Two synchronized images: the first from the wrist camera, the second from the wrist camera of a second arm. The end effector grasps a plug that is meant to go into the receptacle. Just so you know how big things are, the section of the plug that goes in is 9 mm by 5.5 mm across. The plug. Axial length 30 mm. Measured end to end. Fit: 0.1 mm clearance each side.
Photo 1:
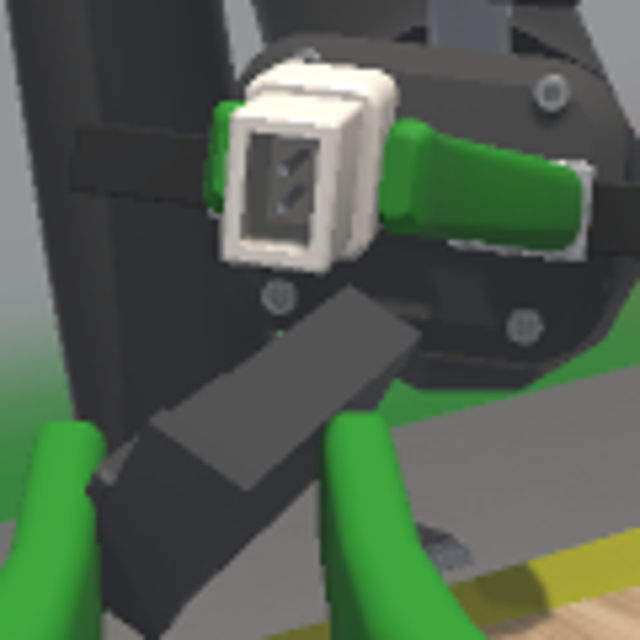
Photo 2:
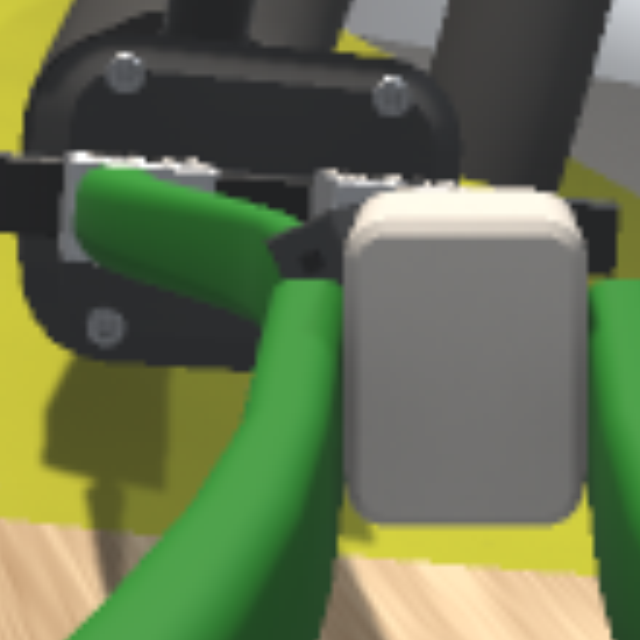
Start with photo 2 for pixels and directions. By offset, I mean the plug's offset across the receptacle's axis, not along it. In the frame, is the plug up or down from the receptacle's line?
It's down from the line in the frame.
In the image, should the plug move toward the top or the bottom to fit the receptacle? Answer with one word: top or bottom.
top
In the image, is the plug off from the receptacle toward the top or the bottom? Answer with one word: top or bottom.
bottom
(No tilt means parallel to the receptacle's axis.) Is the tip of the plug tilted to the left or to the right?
The tip is tilted to the left.
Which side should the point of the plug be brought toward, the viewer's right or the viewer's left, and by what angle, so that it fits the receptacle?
The viewer's right, 11.0°
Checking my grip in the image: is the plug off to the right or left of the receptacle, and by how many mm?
Left, 10.8 mm
